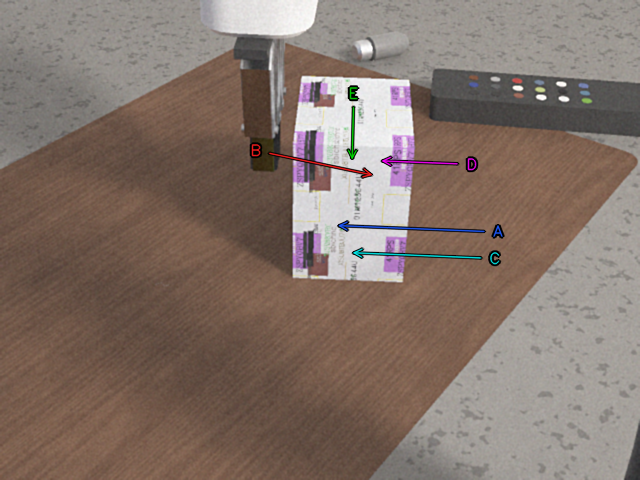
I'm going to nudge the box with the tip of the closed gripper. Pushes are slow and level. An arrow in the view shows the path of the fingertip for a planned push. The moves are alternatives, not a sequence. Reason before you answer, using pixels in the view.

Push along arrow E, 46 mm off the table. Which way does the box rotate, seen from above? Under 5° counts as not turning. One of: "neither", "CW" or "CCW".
Center of mass: [351, 177]
Path: [353, 107] to [352, 158]
The line of the push goes through the center of mass.
That leaves almost no lever to turn it.
Answer: neither

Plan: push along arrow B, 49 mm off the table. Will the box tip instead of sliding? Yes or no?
Center of mass: [351, 177]
Path: [269, 153] to [371, 174]
The push is 49 mm up, and the edge of the base is 33 mm past the center of mass.
Tipping takes table friction over about 0.7, and most tables have less.
Answer: No
